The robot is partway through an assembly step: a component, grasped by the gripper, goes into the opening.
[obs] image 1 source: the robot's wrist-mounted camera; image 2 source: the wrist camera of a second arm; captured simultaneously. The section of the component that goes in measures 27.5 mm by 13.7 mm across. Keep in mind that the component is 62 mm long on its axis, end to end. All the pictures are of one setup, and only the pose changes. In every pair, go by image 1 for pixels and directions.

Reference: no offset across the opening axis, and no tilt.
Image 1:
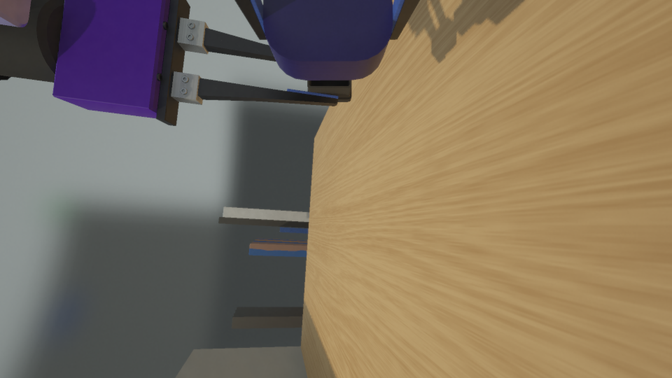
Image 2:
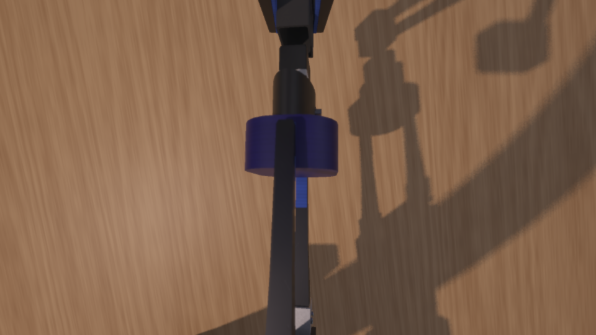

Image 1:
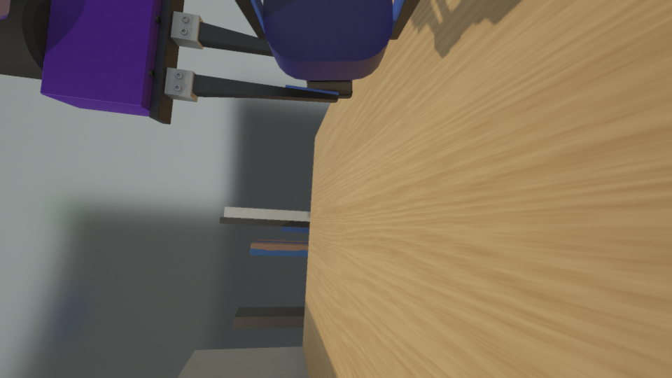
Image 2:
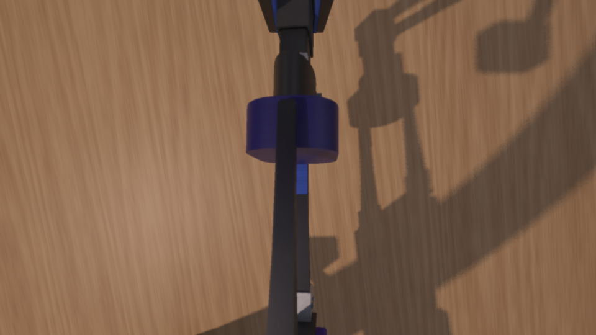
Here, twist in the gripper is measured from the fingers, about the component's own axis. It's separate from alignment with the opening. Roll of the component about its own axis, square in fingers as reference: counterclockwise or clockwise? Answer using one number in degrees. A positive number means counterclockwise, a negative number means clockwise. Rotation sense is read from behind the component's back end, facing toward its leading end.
+0.3
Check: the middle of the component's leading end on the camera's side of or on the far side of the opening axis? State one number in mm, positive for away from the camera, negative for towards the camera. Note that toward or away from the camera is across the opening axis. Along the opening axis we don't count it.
+0.1
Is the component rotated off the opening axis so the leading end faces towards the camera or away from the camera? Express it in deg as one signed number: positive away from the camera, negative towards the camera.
-0.1
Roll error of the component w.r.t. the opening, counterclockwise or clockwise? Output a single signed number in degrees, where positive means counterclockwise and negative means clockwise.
0.0
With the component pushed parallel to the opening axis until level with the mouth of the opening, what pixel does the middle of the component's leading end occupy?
(329, 70)
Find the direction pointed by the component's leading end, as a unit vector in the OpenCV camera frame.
[-0.01, 0.01, 1.00]
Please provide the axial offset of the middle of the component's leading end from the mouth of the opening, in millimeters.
0.2

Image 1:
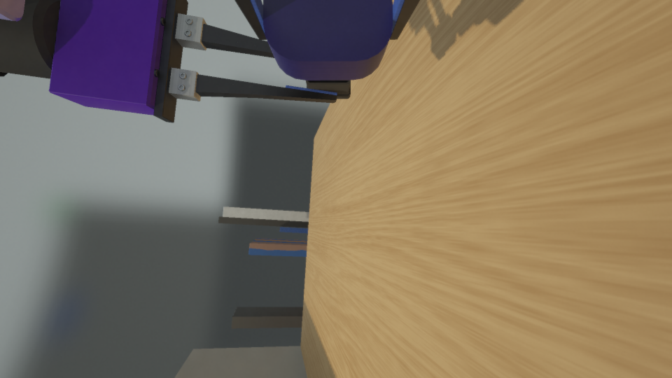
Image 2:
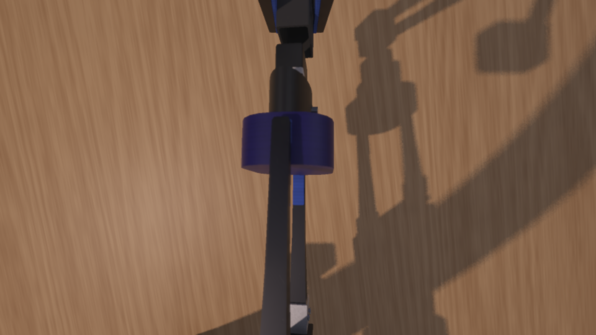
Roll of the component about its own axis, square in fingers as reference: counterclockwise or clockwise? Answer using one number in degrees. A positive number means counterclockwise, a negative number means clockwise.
0.0
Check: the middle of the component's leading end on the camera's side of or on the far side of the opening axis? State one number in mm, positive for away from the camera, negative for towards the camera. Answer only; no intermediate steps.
-2.0
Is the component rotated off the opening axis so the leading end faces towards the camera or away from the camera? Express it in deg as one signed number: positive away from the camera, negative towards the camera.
0.0
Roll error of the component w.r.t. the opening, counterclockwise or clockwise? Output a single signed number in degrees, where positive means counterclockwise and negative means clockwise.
0.0
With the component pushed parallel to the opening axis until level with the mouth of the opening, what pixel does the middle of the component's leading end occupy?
(329, 74)
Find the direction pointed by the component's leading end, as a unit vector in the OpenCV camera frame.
[-0.01, 0.01, 1.00]
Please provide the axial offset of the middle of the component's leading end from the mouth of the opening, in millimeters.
7.1

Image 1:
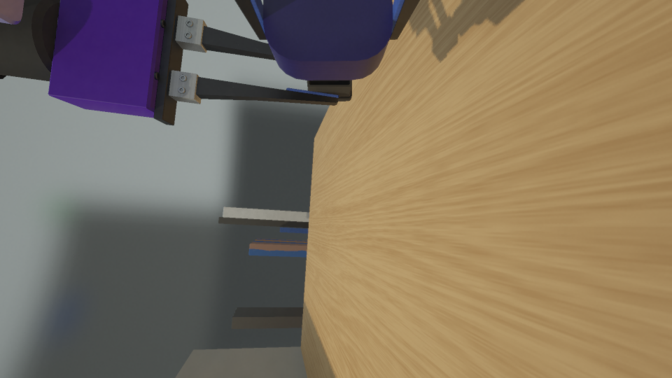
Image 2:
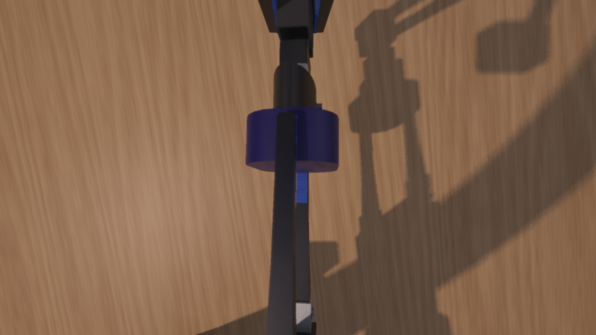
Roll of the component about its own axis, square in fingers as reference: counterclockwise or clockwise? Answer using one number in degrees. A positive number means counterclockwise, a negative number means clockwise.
0.0
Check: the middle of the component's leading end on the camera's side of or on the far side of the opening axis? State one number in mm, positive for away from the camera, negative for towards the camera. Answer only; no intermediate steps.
+0.2
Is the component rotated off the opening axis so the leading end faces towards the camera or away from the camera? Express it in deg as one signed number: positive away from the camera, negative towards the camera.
-0.2
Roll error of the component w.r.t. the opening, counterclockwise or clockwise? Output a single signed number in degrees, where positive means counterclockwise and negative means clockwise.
0.0
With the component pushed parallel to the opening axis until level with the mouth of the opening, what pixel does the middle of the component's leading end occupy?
(329, 74)
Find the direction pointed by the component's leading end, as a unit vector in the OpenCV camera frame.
[-0.01, 0.01, 1.00]
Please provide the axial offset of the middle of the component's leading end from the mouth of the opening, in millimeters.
5.7
